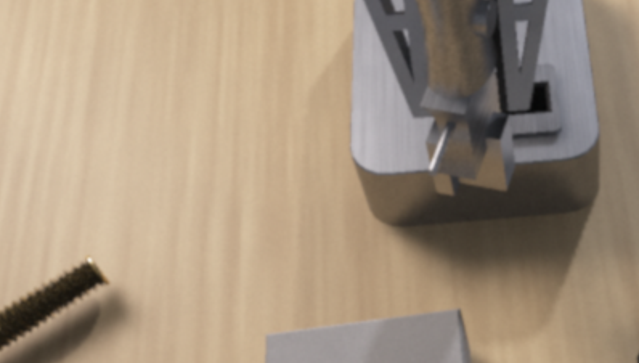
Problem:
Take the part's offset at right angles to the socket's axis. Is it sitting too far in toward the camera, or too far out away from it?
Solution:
Too far in toward the camera
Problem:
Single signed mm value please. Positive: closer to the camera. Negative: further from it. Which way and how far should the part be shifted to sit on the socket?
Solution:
-22.0
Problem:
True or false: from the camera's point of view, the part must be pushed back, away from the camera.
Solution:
True
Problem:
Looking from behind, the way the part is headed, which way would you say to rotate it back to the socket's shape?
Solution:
Counterclockwise.
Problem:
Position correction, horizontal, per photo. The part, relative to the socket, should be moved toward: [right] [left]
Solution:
Right
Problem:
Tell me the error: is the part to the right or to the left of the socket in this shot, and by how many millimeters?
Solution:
To the left, 9.5 millimeters
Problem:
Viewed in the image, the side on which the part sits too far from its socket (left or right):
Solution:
Left
